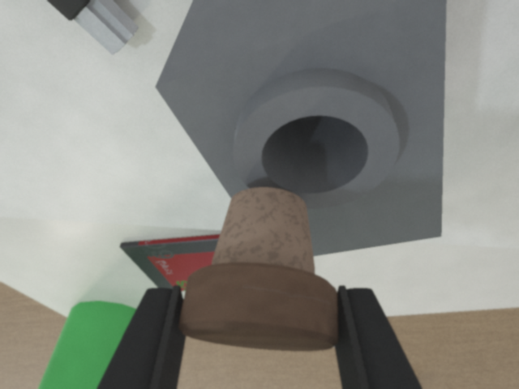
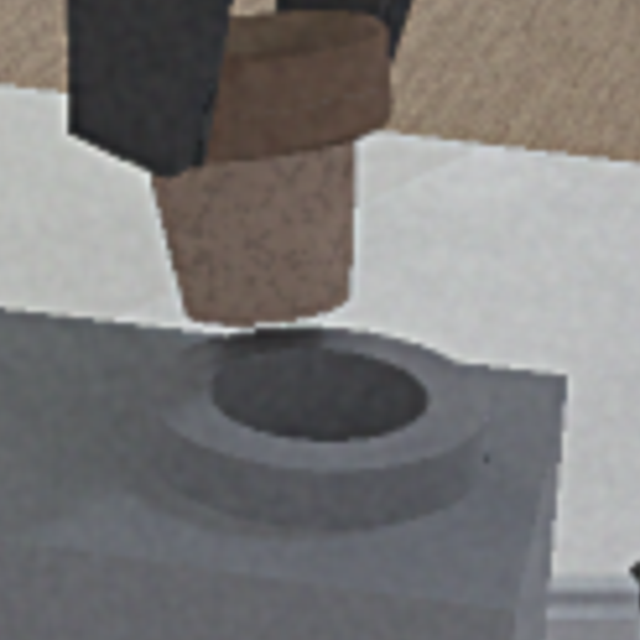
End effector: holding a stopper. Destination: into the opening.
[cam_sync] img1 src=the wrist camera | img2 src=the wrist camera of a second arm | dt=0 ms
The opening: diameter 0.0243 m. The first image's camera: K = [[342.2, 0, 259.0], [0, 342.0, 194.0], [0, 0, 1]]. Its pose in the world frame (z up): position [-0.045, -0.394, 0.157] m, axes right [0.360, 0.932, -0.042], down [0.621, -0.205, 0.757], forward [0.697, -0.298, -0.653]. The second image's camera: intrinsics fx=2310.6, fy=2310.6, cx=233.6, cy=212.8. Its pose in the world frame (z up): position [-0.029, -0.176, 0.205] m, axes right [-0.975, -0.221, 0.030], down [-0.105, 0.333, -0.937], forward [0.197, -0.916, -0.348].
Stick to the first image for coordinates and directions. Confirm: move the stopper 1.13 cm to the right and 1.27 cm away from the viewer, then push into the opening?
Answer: Not yet. That move goes the wrong way. Swing the stopper's rear end 3° to the right and 11° toward the viewer, pivoting on its leading end. Shift the stopper 1.13 cm to the right and 1.27 cm toward the viewer. Then guide it straight in.
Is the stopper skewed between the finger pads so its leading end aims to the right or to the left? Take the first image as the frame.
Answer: Right
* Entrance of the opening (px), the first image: [313, 159]
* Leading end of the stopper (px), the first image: [268, 207]
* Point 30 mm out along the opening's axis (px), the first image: [324, 277]
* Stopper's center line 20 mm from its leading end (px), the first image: [261, 285]
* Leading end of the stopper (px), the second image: [267, 303]
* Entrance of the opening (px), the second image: [318, 393]
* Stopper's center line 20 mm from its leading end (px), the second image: [249, 134]
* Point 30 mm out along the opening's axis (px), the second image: [330, 134]
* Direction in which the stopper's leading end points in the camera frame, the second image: [0.10, 0.97, 0.21]
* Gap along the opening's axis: 0.38 cm
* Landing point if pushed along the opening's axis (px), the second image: [266, 333]
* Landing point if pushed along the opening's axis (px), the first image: [268, 195]
